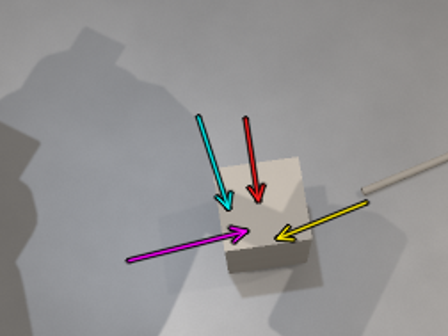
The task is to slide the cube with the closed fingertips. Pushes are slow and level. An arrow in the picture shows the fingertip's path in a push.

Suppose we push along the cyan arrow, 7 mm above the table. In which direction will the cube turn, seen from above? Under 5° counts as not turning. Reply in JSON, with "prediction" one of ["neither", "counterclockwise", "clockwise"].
{"prediction": "counterclockwise"}
